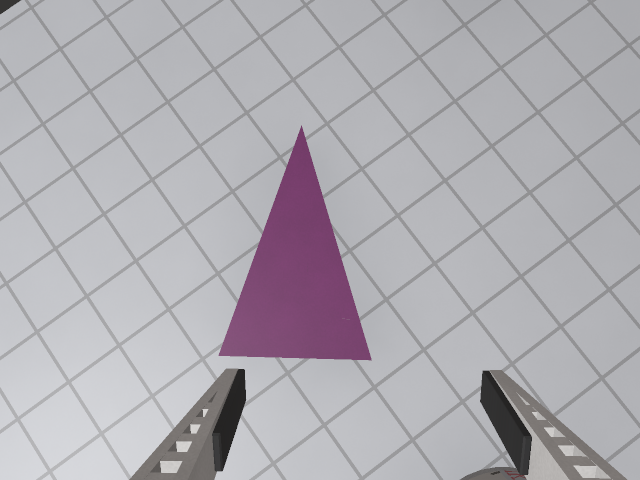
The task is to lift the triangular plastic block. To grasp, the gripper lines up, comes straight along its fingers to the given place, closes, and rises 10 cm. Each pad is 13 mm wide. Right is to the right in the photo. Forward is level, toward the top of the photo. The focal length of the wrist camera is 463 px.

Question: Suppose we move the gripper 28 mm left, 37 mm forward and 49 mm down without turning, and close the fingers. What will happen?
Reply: It's held firmly, and lifts cleanly.

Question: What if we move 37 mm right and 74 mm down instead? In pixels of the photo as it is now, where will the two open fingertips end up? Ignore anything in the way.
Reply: (344, 357) and (509, 358)

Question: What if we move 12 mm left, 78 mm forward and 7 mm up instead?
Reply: (212, 171) and (443, 169)

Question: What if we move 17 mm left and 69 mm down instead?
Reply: (237, 358) and (403, 359)

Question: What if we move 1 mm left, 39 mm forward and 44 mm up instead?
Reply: (216, 272) and (522, 272)
